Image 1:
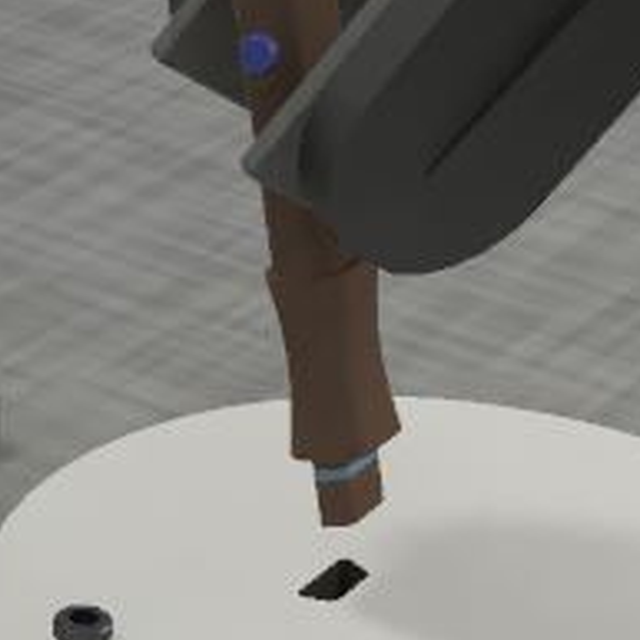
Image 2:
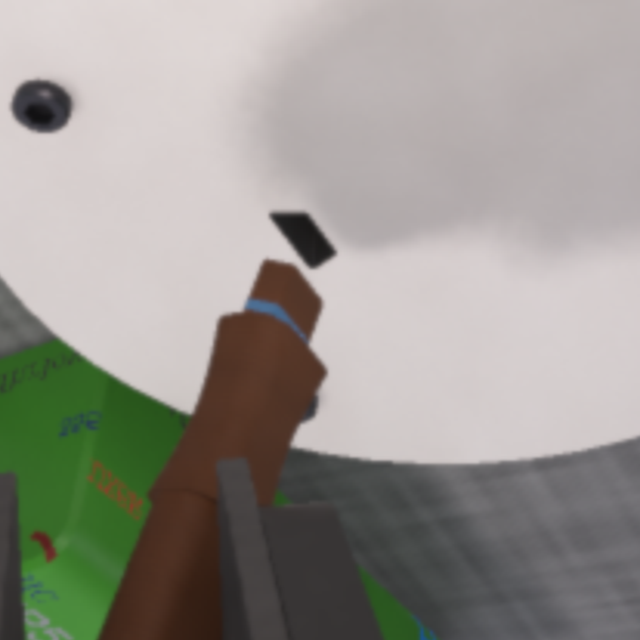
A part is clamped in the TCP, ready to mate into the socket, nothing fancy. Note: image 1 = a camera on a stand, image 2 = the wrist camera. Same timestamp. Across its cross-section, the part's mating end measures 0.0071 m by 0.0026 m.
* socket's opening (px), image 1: x=336, y=581
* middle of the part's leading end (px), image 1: x=355, y=512
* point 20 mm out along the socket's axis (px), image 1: x=363, y=360
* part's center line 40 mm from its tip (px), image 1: x=289, y=21
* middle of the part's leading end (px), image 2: x=297, y=283
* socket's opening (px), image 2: x=305, y=237
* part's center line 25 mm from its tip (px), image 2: x=187, y=571
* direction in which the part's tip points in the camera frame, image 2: [0.35, -0.73, 0.59]
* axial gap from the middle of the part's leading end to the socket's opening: 6.0 mm
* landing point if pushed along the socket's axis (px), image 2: x=302, y=227
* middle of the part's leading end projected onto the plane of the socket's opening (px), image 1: x=347, y=576
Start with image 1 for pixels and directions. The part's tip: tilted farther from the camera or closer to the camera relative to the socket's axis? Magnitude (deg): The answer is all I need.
closer, 7 deg
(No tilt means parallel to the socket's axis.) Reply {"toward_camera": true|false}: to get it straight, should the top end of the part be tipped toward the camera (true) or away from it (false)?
{"toward_camera": true}
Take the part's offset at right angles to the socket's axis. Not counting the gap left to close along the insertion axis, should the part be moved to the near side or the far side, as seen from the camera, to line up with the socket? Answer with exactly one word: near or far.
near
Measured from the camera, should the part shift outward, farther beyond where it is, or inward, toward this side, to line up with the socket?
Inward
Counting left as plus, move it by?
0.9 mm
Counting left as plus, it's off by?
-0.9 mm
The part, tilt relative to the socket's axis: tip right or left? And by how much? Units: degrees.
right, 14 deg
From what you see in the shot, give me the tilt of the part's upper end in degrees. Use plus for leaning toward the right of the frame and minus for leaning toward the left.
-14°
